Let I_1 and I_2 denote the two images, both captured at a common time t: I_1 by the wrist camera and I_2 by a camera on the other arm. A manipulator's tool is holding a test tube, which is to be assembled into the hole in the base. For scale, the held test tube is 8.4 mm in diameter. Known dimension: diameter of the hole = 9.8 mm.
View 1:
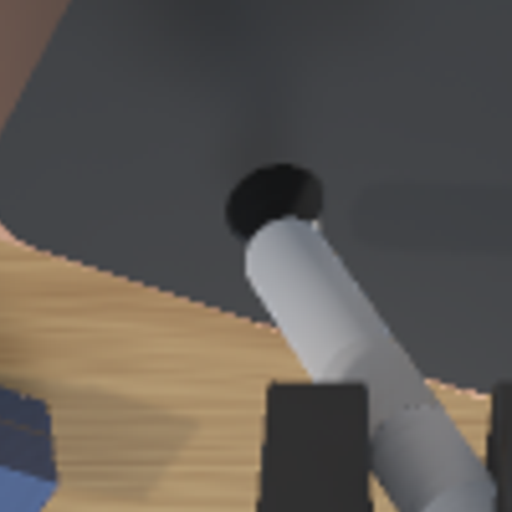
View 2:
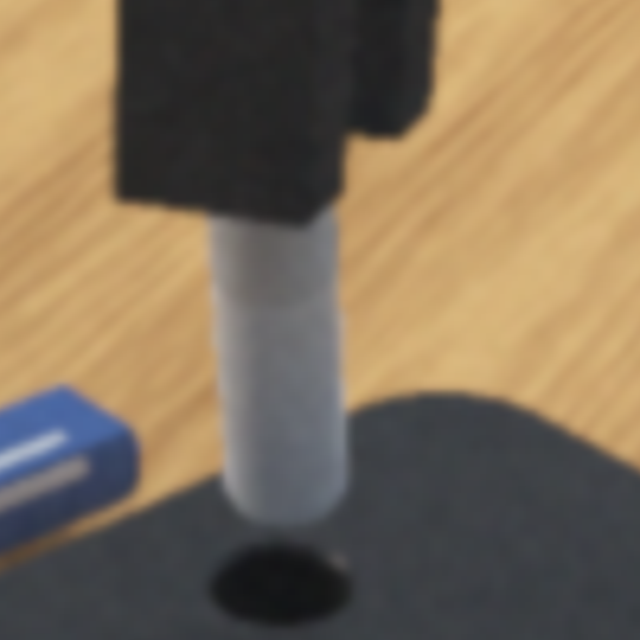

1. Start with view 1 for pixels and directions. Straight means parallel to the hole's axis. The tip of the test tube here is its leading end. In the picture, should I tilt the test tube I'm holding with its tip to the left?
No
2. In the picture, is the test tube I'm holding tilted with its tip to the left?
Yes
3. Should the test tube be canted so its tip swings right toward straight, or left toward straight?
Right
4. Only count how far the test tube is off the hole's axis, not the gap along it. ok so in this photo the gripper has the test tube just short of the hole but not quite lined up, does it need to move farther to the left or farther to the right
farther to the right
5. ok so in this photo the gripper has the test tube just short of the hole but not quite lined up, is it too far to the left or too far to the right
too far to the left
